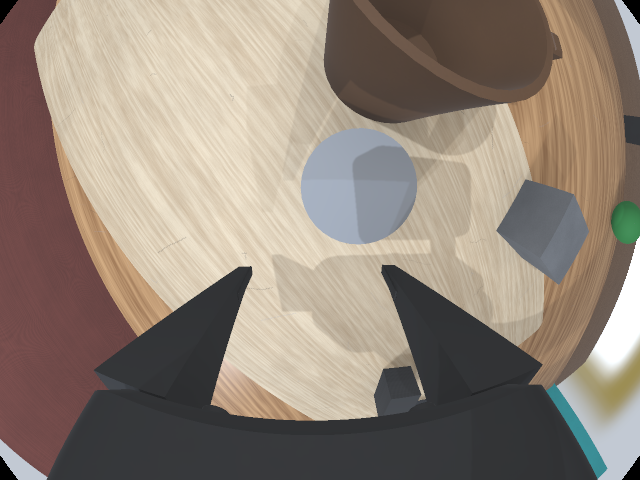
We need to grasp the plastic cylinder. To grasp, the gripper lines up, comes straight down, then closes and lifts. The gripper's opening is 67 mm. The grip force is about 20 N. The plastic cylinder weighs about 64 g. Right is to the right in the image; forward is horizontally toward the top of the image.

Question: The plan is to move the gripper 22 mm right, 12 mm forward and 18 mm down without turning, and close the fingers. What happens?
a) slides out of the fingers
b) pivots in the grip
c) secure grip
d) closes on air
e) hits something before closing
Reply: a

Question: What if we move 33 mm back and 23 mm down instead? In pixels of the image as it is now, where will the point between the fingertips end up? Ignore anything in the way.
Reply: (317, 297)

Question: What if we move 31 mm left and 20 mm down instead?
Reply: (264, 253)

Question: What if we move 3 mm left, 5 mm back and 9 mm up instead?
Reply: (311, 288)

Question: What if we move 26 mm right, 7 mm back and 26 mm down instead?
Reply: (358, 258)

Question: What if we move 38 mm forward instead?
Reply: (316, 195)

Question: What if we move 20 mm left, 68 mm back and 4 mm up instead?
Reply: (287, 362)

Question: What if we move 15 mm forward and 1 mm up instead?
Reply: (316, 243)
